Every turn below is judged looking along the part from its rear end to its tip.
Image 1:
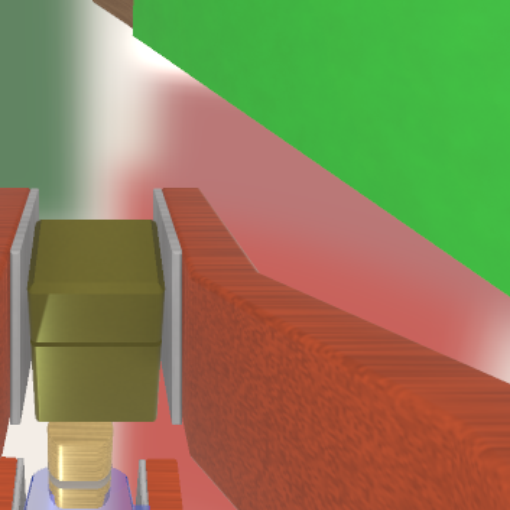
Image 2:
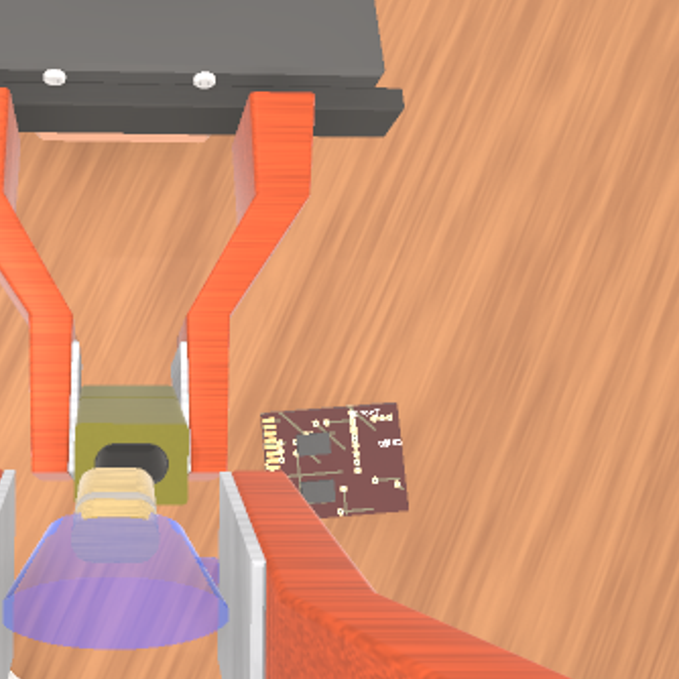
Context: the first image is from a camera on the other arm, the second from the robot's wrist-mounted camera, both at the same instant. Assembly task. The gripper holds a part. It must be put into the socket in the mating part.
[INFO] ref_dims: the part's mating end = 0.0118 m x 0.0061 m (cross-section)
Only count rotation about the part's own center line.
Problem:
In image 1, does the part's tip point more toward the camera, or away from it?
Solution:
Toward
